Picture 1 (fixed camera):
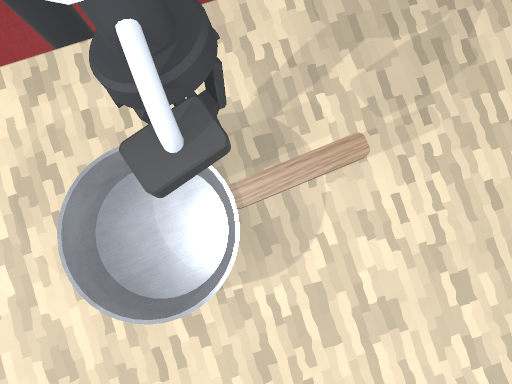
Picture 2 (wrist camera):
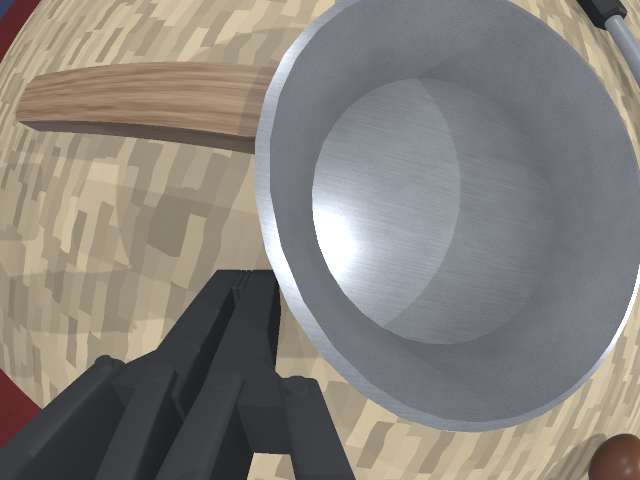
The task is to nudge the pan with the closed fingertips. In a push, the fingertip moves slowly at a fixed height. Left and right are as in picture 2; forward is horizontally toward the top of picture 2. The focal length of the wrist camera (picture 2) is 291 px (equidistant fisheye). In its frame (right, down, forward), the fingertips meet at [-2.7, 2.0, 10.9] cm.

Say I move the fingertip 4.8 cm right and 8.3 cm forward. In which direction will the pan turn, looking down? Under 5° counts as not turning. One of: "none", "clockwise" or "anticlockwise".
clockwise
